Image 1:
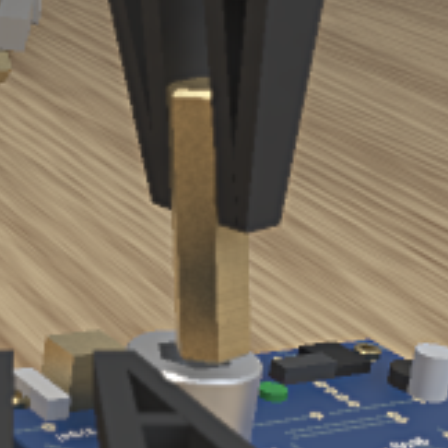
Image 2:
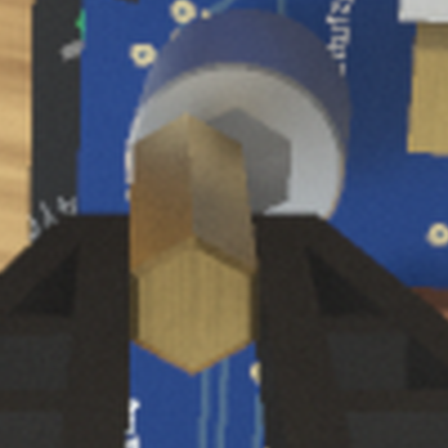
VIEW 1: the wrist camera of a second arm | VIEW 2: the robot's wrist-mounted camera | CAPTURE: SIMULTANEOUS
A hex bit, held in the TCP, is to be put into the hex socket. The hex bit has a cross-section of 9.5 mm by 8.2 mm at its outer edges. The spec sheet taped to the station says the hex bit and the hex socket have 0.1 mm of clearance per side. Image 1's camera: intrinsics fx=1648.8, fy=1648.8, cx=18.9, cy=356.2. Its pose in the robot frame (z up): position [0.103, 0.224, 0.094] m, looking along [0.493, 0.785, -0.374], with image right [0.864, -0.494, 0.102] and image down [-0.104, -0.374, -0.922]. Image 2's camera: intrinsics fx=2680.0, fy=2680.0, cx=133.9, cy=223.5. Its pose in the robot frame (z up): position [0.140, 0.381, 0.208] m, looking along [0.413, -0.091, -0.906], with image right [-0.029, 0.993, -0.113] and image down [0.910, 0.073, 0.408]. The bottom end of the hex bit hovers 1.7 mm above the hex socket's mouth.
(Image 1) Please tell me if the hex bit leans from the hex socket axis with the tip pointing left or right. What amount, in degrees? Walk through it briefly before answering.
Tip at (212, 352)
30 mm back along its center line: (206, 103)
If it were straight, that would be at (252, 105)
The difference has a component of 45.2 px left
At about 8.95 px/mm, that's 45.2 / 8.95 = 5.1 mm
Its tail end leans asin(5.1 / 30) = 10° that way, so its tip points right
So: Right, 10°
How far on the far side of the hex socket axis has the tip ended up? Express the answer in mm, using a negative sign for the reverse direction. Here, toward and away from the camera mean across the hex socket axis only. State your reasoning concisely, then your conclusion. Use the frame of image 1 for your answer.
Image 1: tip at (212, 352), hex socket at (194, 354)
Image 2: tip at (186, 172), hex socket at (234, 167)
Let g be the gap along the axis, d the offset away from image 1's camera, and s the offset to the right in image 1
s ≈ 2.1 mm
In image 1 it looks 0.6 mm out along the axis: 0.93 g + 0.36 d = 0.6
In image 2 it looks -3.5 mm across the axis (right is positive): 0.86 d - 0.51 s = -3.5
Solving: g = 1.7 mm, d = -2.8 mm
So: -2.8
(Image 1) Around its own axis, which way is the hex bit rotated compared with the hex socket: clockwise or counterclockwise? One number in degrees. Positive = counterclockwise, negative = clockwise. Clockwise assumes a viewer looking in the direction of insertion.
2
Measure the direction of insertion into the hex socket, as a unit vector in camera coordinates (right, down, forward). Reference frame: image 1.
[-0.10, 0.92, 0.37]
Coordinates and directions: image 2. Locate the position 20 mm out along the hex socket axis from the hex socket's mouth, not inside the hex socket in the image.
(211, 280)
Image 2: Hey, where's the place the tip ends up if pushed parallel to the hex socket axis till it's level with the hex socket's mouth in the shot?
(188, 163)
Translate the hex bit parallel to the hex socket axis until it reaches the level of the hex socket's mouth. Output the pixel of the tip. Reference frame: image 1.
(210, 365)
